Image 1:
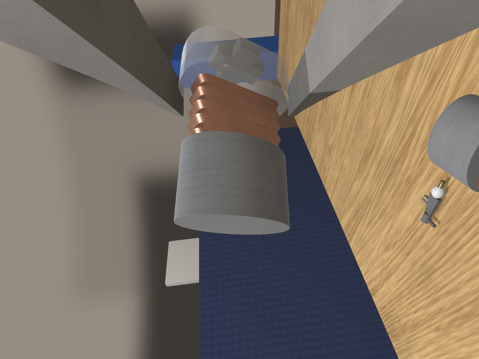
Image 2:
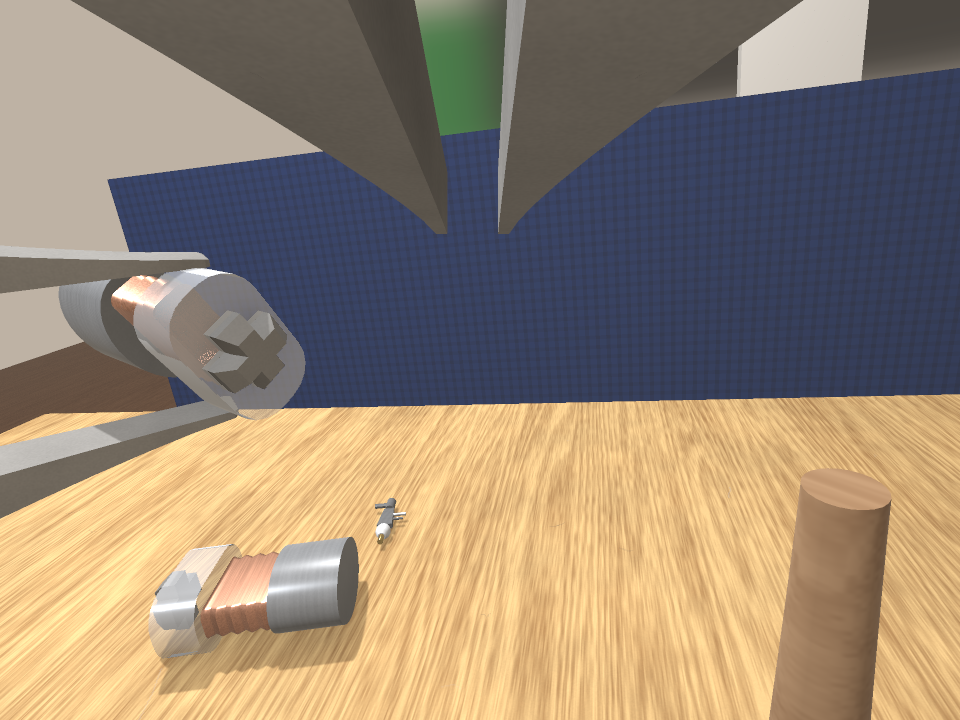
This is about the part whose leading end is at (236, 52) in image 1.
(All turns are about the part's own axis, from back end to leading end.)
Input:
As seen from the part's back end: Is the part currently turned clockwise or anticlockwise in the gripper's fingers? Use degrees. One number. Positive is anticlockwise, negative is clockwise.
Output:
-30

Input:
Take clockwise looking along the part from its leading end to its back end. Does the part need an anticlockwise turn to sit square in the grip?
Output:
no
